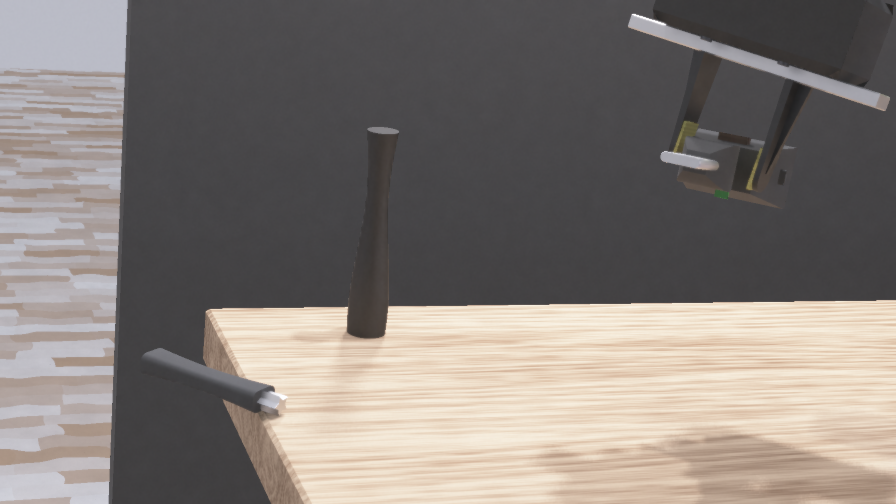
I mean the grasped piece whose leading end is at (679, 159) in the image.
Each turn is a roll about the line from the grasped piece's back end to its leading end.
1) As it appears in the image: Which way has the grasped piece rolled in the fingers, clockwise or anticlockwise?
Anticlockwise
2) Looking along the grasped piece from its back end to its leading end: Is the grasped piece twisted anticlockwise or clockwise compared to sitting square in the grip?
Clockwise
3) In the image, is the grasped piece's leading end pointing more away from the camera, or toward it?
Toward
